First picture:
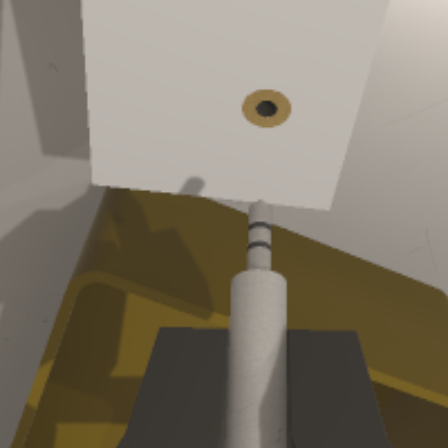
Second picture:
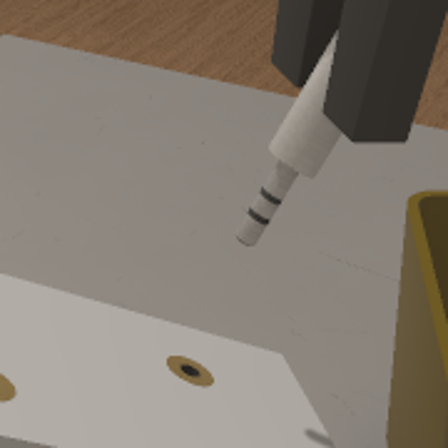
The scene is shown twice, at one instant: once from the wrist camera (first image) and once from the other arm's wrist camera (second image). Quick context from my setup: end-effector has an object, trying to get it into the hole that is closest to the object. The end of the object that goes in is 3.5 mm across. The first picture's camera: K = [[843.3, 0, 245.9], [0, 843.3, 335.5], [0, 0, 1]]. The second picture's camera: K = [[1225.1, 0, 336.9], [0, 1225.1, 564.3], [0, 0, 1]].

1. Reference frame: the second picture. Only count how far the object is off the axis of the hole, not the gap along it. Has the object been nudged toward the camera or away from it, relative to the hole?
Toward it
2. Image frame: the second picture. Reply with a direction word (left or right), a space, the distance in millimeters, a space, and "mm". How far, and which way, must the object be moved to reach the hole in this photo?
right 1.5 mm
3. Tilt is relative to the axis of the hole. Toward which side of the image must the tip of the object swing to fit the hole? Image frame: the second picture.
Right
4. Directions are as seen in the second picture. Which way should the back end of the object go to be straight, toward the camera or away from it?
Toward the camera, by 5°.
